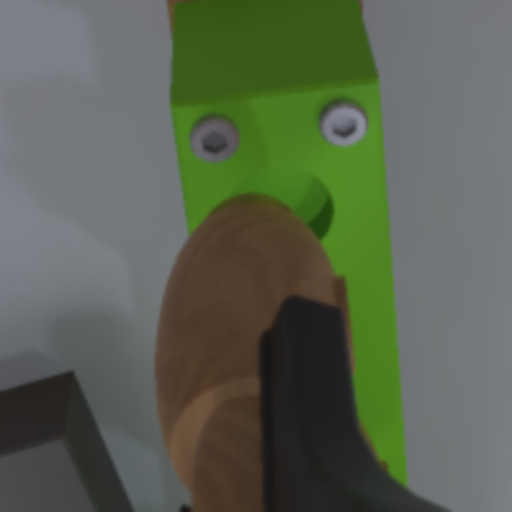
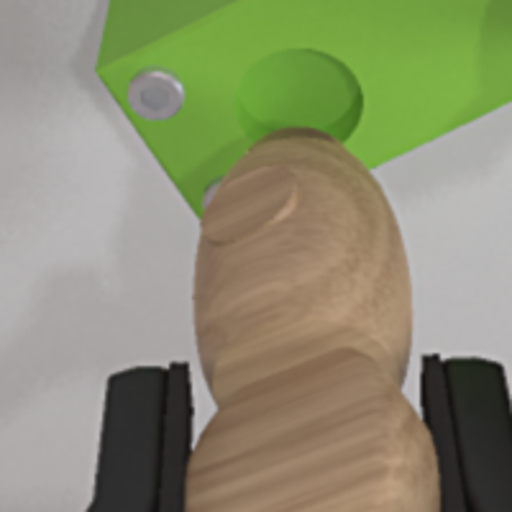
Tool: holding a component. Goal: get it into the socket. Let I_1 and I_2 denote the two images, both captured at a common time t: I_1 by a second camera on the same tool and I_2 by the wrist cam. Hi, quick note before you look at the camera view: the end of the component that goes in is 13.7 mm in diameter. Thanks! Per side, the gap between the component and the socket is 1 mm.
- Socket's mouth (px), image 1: x=279, y=213
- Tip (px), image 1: x=250, y=234
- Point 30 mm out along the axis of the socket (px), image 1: x=294, y=364
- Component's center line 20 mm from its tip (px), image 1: x=253, y=334
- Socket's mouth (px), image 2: x=299, y=104
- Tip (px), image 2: x=297, y=172
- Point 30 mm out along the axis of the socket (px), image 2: x=308, y=249
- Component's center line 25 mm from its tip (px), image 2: x=302, y=306
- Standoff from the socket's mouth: 7.6 mm
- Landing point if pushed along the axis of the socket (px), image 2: x=295, y=138
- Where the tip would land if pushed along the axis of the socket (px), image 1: x=248, y=201
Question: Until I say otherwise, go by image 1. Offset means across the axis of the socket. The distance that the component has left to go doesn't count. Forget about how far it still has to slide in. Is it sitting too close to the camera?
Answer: Yes
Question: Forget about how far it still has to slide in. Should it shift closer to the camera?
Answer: No
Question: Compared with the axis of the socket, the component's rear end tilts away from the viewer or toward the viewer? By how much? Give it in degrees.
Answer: Toward, 1 degree
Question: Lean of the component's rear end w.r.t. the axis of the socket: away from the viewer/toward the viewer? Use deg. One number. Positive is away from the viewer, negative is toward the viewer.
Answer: -1
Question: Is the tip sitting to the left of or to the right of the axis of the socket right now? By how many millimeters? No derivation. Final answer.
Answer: Left, 4.1 mm
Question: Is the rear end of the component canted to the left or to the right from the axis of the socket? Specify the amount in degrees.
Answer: Left, 1 degree
